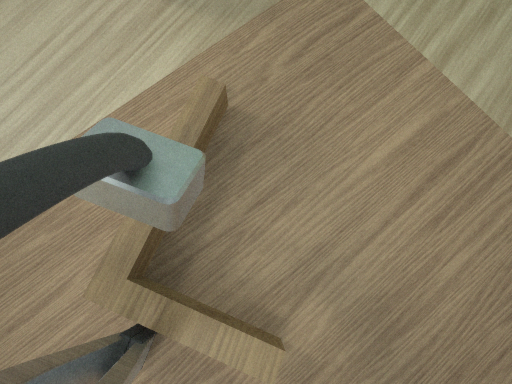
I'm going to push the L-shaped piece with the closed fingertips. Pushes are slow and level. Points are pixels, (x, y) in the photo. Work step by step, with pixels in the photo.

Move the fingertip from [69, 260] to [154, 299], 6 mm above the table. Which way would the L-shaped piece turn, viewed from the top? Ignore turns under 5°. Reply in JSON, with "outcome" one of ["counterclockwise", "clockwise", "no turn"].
Center of mass: [179, 236]
Looking along the push, its line passes 45 mm right of the center of mass.
Pushing on the right turns it counterclockwise.
Answer: {"outcome": "counterclockwise"}
